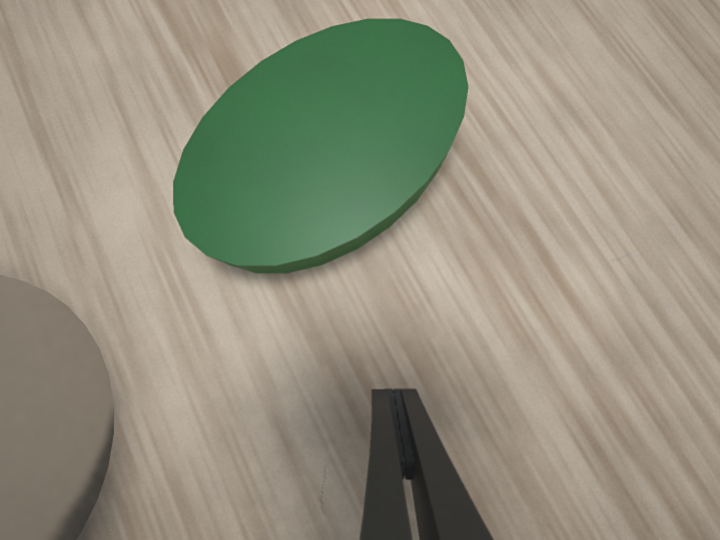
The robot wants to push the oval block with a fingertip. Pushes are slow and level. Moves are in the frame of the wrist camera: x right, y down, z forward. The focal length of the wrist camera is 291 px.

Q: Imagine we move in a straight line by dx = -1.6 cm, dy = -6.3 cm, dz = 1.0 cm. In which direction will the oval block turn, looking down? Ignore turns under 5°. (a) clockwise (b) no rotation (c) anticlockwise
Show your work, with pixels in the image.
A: The push goes from (393, 394) to (344, 203).
In the image, it goes mostly up.
The center of mass is at (327, 146).
The push's line passes through the center of mass.
Pushing up, through the center of mass, slides it with almost no turn.
Answer: b
